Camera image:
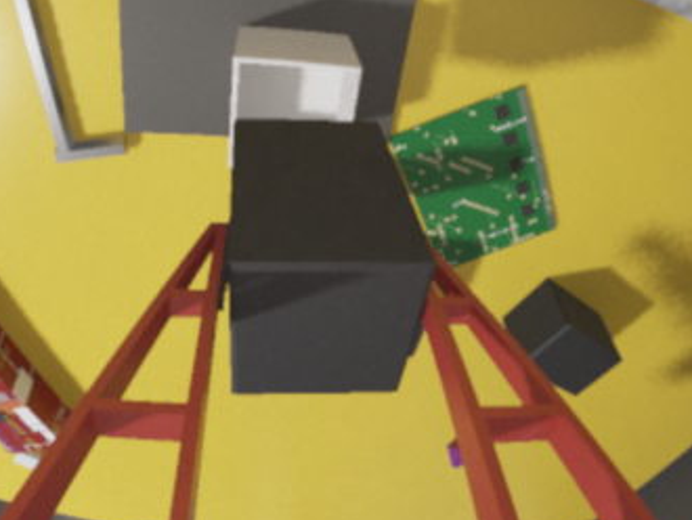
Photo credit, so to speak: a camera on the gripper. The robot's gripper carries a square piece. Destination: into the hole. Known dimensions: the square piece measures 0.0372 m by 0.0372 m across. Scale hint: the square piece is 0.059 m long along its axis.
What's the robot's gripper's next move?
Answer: Twist the square piece 3° clockwise, as seen from its tail end. Shift the square piece 1.3 mm left. Then slide it straight in.
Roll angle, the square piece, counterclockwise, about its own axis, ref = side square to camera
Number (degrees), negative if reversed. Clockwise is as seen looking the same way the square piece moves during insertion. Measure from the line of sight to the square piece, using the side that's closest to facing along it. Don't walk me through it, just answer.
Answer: -11
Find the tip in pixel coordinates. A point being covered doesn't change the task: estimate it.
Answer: (302, 178)
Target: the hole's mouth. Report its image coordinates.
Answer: (292, 118)
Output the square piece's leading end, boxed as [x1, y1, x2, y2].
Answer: [238, 120, 372, 230]
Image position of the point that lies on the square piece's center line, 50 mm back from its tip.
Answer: (320, 306)
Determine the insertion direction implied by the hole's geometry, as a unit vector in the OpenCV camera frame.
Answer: [0.02, -0.68, 0.73]
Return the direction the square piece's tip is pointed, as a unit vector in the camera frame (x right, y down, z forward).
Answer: [-0.01, -0.68, 0.73]
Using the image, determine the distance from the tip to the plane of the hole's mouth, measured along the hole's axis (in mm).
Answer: 39.4 mm
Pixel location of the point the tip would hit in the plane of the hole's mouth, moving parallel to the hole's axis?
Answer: (296, 117)
